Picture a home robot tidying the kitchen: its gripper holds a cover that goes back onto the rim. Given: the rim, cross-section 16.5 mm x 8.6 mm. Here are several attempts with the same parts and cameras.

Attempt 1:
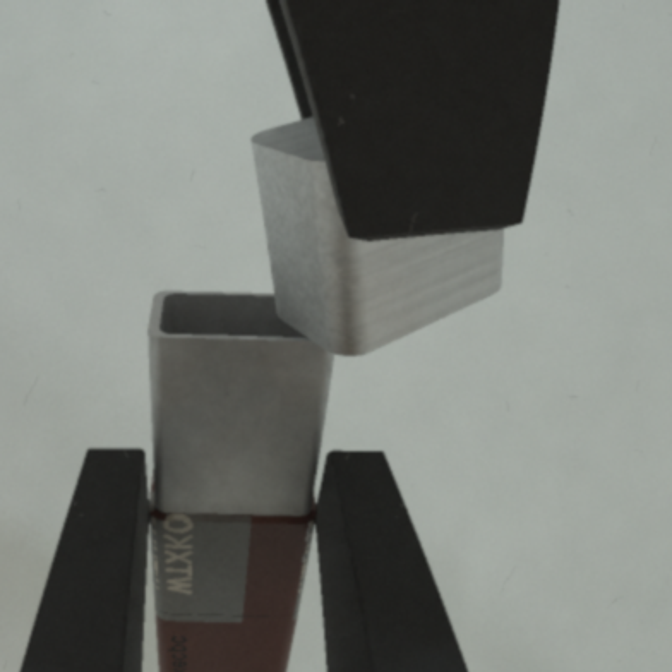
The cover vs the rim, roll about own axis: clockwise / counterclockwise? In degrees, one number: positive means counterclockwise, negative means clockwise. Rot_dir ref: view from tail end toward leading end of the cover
30
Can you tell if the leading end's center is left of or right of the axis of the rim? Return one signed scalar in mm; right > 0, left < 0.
13.1
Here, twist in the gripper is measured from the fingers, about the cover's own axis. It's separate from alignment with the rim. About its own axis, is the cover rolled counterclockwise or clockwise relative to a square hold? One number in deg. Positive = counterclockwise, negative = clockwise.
30
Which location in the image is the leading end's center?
[392, 297]
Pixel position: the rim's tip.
[242, 314]

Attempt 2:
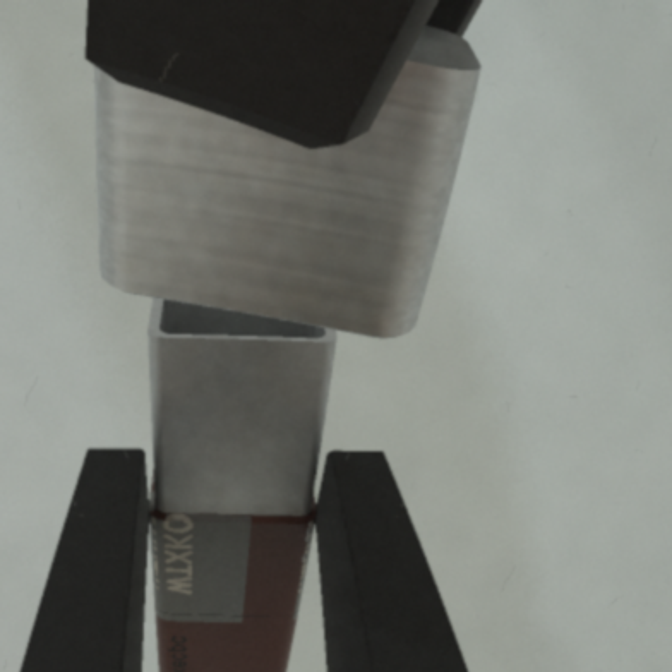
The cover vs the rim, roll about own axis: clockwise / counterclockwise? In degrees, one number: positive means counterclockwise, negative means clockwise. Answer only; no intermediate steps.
-11
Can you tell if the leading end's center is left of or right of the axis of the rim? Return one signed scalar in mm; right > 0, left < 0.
1.5
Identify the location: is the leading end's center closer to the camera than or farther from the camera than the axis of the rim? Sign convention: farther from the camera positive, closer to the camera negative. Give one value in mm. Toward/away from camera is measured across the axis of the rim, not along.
-15.0
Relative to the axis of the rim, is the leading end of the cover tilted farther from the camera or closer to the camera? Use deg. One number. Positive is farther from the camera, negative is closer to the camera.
5
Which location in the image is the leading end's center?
[264, 267]
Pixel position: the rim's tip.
[242, 314]

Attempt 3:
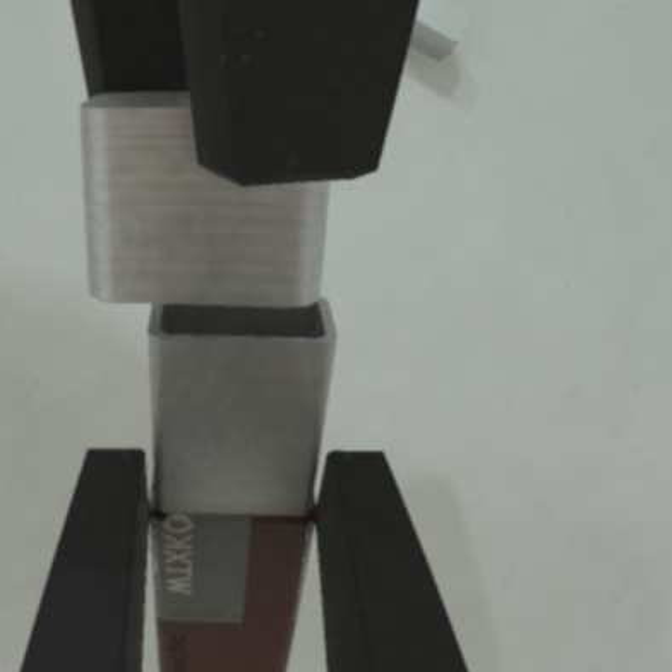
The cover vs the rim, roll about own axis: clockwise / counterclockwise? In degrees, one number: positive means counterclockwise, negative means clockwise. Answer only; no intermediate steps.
0
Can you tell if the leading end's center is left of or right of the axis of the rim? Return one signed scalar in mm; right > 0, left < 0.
-3.4
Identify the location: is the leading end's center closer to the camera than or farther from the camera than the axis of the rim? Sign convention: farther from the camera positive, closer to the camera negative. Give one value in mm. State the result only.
0.0
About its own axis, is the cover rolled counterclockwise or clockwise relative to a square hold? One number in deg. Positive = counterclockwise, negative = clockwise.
-28
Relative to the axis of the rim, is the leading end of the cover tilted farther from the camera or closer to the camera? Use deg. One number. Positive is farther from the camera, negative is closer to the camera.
-6
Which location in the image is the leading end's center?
[204, 280]
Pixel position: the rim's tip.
[242, 314]

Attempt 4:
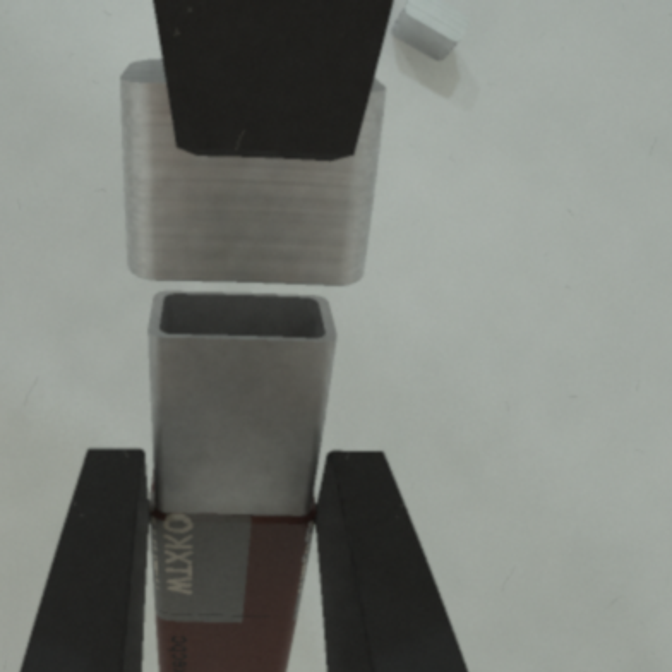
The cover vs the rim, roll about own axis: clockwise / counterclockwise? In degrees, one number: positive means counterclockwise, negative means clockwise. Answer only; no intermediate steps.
0
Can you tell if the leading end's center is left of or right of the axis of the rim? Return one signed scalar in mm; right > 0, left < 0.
0.0
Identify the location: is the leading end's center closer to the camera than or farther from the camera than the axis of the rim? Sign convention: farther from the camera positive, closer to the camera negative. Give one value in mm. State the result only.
0.0
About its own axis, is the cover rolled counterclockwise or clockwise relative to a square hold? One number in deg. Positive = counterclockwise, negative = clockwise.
0
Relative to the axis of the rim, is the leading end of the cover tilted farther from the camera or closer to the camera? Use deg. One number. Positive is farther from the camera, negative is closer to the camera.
0
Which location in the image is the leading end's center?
[245, 254]
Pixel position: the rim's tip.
[242, 314]

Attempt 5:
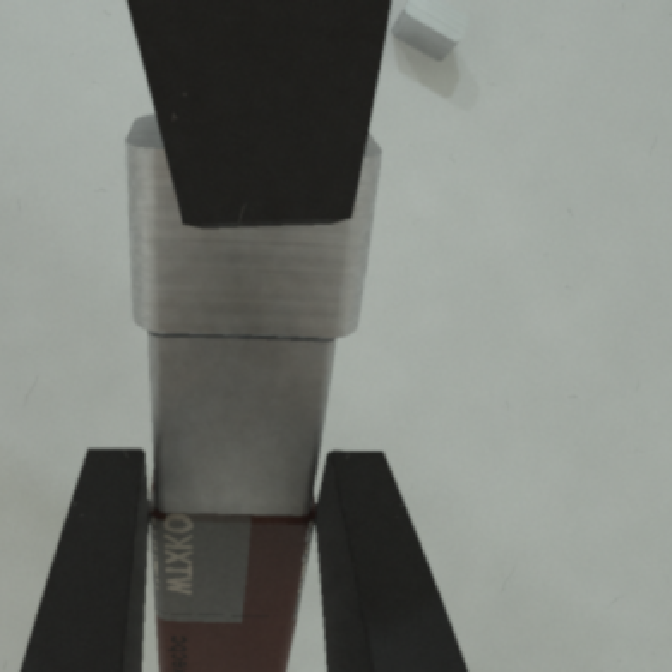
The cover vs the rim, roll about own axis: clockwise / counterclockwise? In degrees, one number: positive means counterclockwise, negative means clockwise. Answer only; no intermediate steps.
0
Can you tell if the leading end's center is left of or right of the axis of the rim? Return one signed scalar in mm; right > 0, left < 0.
0.2
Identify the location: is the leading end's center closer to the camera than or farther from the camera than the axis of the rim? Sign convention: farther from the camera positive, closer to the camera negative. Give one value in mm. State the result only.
0.2
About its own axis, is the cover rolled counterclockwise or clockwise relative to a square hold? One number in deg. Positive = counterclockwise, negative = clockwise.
-1
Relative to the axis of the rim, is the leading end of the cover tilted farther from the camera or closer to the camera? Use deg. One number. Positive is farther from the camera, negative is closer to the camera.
0
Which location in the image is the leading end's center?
[244, 303]
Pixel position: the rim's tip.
[242, 314]

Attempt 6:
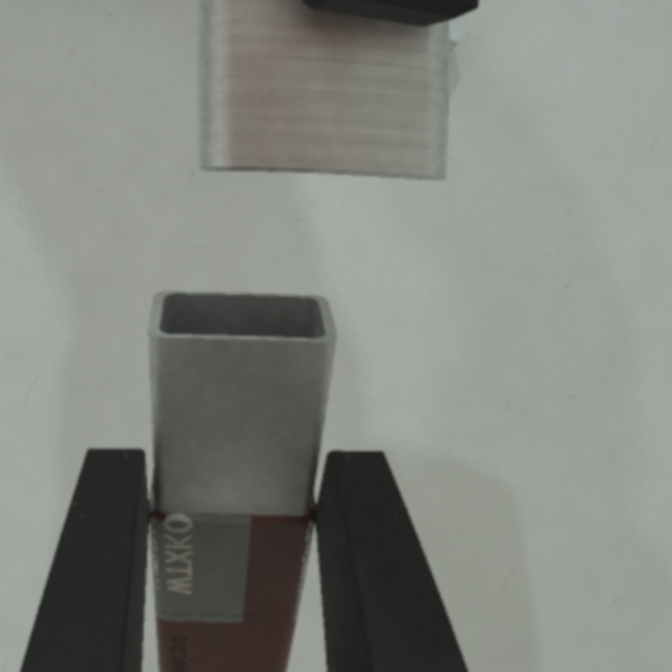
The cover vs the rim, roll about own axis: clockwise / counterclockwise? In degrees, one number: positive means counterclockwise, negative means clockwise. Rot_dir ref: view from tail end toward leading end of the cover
0
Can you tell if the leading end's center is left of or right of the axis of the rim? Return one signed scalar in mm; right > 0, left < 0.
5.7
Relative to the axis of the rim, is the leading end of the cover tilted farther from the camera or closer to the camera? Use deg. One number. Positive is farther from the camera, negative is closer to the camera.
-18
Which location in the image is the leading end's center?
[318, 173]
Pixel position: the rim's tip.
[242, 314]

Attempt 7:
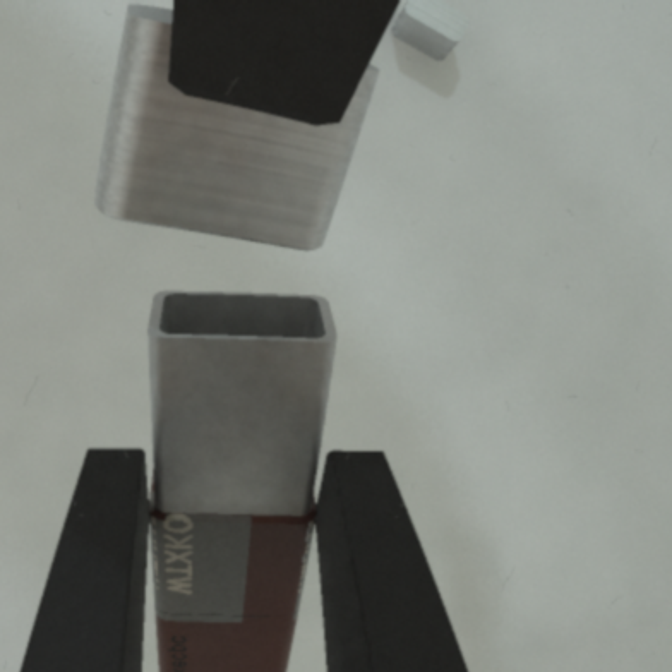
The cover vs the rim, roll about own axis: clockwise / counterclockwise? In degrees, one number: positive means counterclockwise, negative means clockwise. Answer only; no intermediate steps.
7
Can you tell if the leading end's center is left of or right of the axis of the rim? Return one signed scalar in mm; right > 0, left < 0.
-3.3
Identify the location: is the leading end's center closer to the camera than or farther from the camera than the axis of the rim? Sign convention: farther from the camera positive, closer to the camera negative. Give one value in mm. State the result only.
2.1
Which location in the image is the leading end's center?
[207, 209]
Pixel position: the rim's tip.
[242, 314]

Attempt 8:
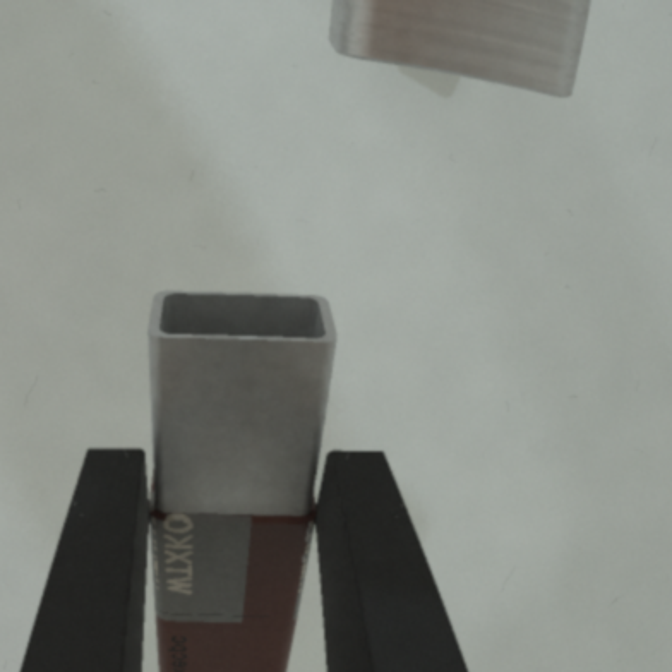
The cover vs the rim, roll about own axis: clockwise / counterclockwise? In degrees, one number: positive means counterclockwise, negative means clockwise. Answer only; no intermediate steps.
-4
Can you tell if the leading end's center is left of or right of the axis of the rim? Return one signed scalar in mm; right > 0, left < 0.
15.3
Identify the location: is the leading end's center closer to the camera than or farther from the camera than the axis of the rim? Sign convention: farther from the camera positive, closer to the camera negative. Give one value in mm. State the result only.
5.3
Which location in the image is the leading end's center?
[447, 64]
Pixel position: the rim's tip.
[242, 314]
